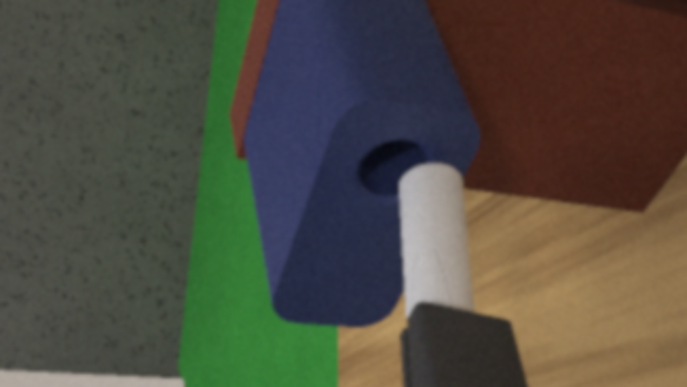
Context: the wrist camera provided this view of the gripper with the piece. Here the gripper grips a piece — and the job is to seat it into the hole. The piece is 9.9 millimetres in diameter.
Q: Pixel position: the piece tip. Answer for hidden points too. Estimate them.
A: (430, 184)

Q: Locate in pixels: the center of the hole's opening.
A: (394, 173)

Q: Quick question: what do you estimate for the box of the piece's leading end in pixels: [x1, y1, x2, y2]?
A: [399, 163, 462, 204]

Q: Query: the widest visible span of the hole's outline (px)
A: 72 px

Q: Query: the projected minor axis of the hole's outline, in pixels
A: 53 px

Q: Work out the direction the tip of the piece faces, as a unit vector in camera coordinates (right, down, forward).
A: [-0.01, -0.90, 0.44]

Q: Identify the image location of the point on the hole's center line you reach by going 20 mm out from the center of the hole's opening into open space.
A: (423, 264)

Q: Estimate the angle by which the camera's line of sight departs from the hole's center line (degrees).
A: 42°

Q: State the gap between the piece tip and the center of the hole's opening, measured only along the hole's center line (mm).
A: 2.3 mm

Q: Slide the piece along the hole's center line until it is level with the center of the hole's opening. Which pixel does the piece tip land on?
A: (427, 175)

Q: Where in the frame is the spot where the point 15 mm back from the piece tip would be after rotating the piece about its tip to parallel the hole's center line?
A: (454, 252)

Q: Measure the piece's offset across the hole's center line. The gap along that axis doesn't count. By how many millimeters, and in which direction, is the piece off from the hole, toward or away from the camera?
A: 2.8 mm away from the camera

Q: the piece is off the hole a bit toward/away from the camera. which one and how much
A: away, 2.8 mm

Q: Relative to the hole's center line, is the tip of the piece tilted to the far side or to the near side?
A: Near side

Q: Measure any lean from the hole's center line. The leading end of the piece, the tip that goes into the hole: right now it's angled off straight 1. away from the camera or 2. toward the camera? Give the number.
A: 2

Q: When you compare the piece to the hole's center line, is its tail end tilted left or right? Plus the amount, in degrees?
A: Left, 11°

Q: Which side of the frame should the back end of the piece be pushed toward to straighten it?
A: Right

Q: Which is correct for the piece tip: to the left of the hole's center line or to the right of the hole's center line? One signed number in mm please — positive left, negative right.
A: -4.8

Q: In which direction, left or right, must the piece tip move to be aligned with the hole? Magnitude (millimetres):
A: Left, 4.8 mm
